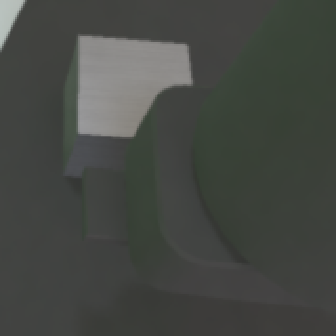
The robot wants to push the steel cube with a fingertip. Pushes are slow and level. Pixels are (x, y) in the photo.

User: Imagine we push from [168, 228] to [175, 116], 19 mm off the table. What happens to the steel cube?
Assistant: It slides, and turns counterclockwise by about 40° (seen from above).
